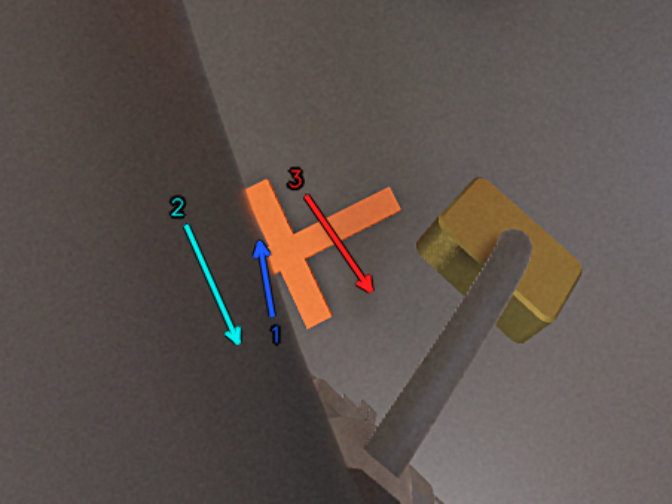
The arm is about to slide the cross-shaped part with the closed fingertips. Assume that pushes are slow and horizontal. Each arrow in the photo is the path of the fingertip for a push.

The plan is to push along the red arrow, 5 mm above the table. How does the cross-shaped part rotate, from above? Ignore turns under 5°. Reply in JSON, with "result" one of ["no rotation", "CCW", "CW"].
{"result": "CW"}
